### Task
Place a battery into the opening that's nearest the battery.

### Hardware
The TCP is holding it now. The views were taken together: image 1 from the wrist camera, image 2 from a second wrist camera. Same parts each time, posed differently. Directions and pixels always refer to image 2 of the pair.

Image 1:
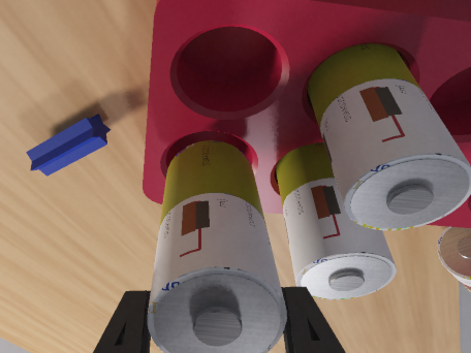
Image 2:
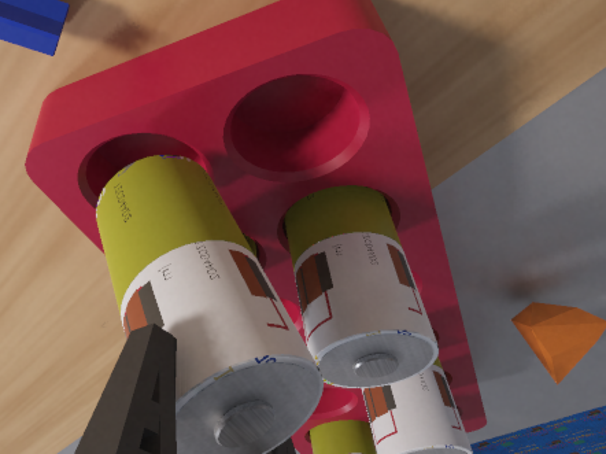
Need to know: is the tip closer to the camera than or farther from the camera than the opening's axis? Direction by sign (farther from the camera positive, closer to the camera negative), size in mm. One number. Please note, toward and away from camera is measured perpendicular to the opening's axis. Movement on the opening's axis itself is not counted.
-1.7
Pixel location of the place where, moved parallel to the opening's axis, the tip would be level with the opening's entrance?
[157, 178]

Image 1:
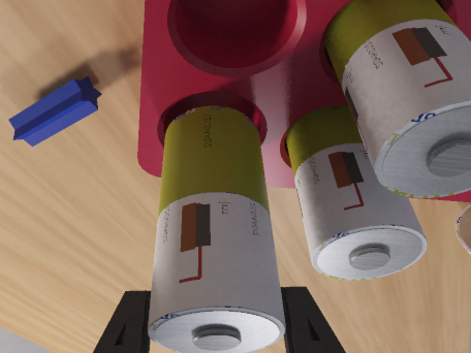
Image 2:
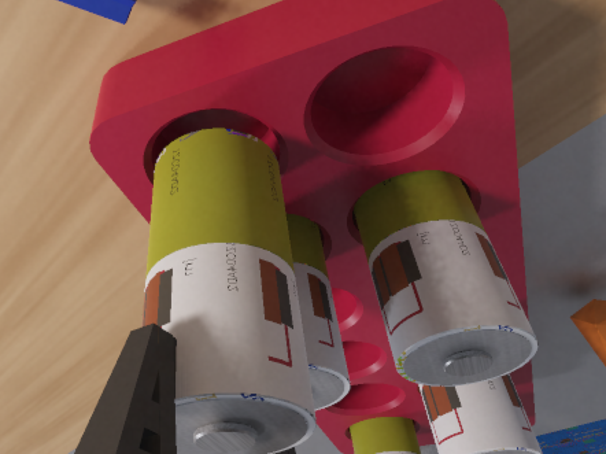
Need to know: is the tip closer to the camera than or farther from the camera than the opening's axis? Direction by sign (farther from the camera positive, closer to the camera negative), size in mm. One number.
-0.1
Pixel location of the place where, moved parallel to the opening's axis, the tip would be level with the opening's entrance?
[216, 162]

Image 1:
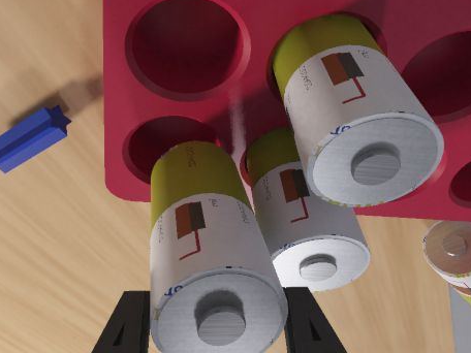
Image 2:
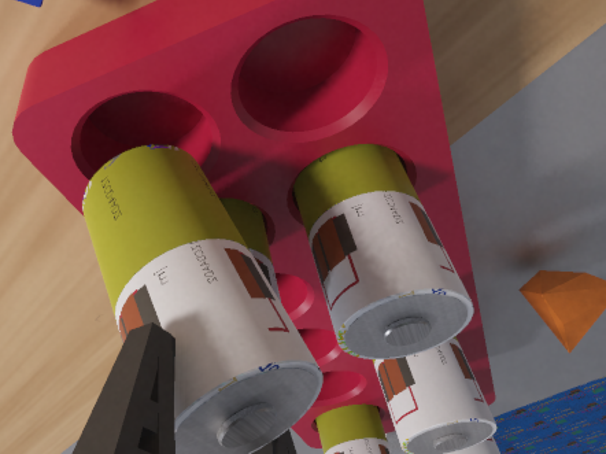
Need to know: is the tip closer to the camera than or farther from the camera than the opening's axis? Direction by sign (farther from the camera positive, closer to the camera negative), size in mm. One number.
7.8
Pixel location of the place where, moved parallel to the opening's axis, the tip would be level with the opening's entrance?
[143, 175]

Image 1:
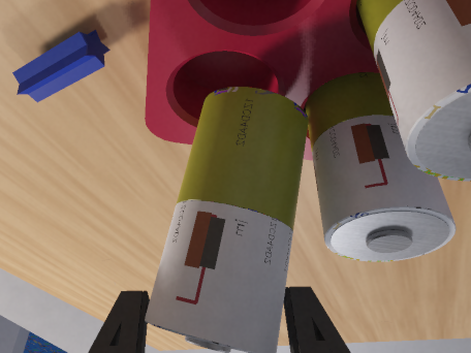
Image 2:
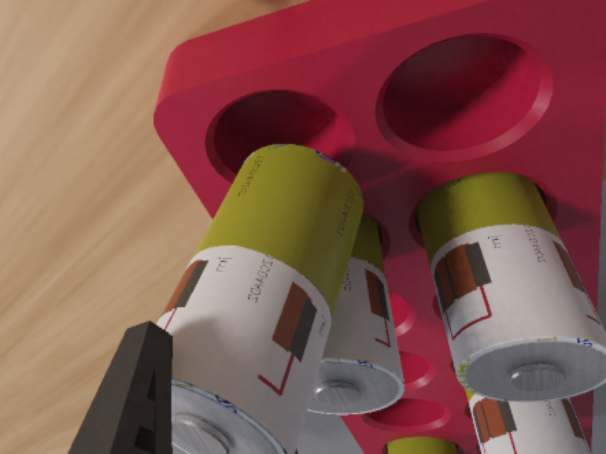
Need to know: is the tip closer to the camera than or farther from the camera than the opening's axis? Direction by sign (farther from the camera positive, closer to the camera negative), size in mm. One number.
6.5
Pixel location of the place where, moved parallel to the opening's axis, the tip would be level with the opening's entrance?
[298, 168]
